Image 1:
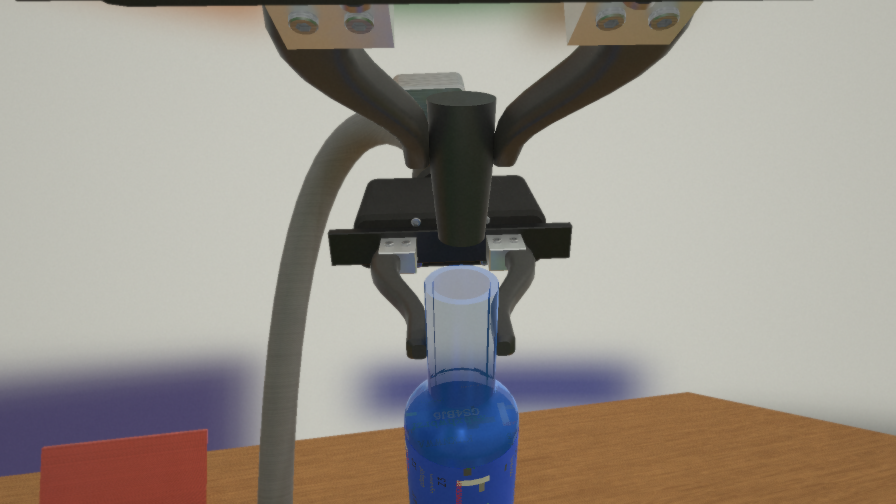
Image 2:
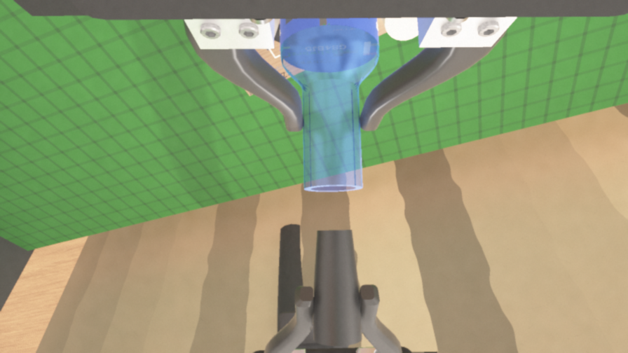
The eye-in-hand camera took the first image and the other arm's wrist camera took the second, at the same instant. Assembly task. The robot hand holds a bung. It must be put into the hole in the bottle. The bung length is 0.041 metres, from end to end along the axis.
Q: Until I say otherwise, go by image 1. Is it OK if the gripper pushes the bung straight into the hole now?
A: Yes. It's lined up and straight, so push it straight in.
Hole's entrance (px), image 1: [461, 283]
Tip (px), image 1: [461, 236]
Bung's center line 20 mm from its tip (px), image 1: [461, 173]
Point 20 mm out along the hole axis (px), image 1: [461, 226]
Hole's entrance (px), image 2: [333, 188]
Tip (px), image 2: [334, 230]
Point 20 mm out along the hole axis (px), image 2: [334, 238]
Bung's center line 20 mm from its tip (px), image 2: [335, 281]
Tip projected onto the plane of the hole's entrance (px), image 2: [333, 188]
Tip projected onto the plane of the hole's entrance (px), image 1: [461, 283]
